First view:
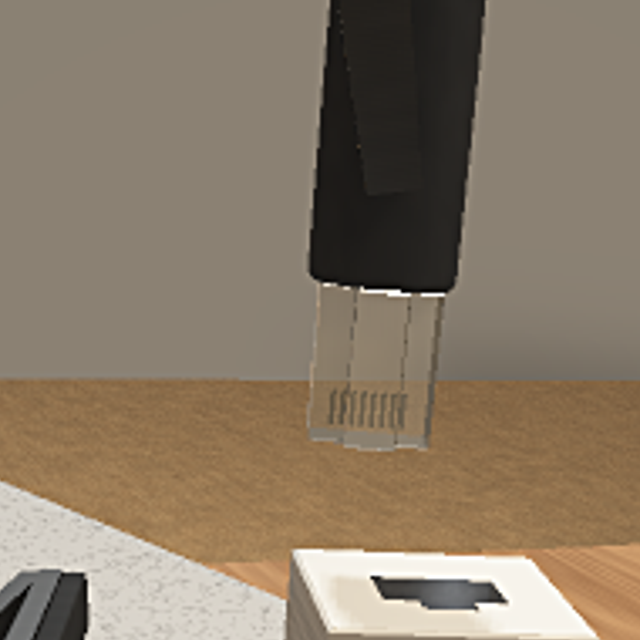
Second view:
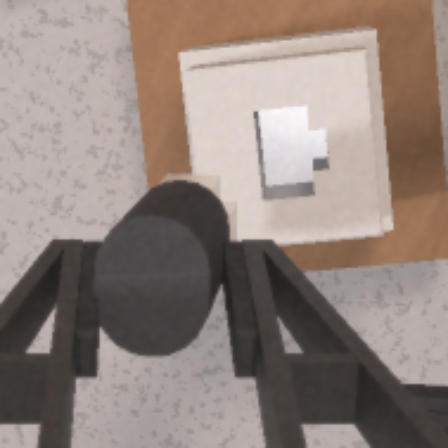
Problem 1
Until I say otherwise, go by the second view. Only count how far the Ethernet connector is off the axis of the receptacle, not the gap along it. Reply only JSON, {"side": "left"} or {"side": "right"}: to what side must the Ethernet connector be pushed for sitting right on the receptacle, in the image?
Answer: {"side": "right"}

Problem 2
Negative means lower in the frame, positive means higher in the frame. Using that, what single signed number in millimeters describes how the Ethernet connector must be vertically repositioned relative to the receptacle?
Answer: +7 mm

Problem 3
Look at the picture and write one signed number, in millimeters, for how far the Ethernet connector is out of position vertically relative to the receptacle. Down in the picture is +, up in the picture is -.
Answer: +7 mm

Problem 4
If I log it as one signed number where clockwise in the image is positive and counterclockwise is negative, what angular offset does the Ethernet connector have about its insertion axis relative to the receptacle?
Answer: 7.6°
